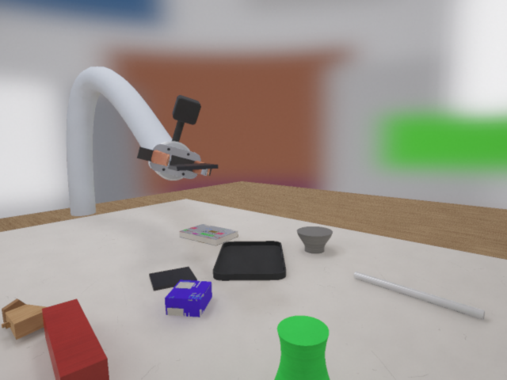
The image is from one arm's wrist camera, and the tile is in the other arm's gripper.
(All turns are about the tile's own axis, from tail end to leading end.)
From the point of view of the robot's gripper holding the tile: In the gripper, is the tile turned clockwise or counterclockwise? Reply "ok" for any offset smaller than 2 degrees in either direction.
clockwise

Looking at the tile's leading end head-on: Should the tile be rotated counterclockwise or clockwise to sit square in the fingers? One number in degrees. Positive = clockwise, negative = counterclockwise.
17

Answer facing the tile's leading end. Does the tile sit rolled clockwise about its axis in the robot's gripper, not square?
no

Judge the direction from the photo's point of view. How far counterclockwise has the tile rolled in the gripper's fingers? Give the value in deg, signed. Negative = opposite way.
17
